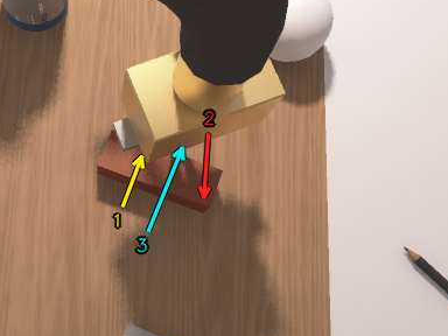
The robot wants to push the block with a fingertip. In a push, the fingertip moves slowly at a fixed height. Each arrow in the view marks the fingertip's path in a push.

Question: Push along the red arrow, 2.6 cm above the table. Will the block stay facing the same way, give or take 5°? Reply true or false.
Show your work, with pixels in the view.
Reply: The push goes from (208, 134) to (204, 197).
In the view, it goes mostly down.
The center of mass is at (158, 172).
The push's line passes right of the center of mass.
Pushing down, right of the center of mass, turns it clockwise.
Answer: false
